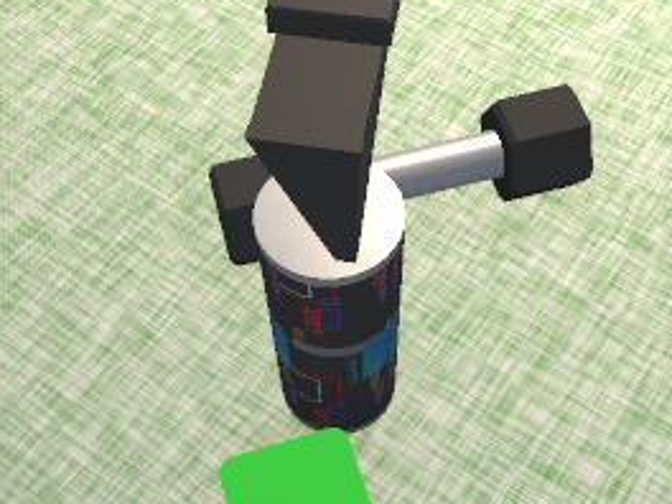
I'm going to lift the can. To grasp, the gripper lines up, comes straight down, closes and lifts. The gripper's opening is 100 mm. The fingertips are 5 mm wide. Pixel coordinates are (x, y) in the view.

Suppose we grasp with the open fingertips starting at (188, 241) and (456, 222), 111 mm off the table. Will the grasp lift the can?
Yes.
